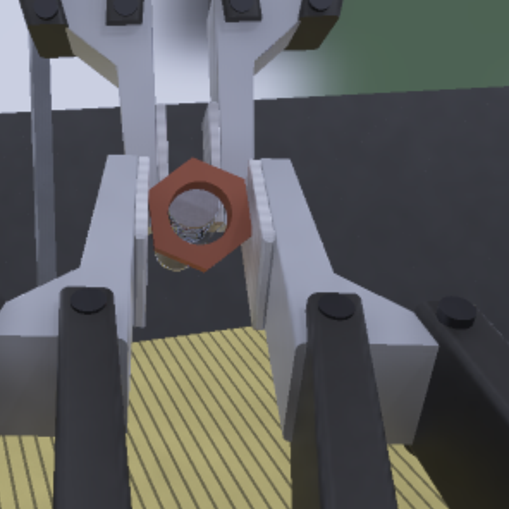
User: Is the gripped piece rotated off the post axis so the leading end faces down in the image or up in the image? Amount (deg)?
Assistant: 0°
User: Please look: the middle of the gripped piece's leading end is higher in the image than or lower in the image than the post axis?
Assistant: Lower
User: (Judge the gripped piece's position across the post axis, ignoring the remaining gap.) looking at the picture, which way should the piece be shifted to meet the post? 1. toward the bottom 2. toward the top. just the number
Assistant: 2
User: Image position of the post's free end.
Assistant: (193,202)
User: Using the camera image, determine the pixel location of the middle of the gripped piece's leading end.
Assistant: (197,219)
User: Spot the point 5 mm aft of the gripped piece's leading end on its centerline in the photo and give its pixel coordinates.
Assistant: (198,215)
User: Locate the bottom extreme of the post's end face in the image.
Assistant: (193,228)
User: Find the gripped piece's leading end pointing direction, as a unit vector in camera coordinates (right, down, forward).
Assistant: [-0.01, 0.18, 0.98]
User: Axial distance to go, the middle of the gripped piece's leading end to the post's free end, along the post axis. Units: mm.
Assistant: Unclear when looking along the axis: roughly 3 to 19 mm. A side view would settle it.
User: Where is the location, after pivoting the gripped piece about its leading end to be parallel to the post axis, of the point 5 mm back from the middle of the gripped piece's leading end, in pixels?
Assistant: (198,215)
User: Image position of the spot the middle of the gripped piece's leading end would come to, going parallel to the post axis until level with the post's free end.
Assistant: (195,222)
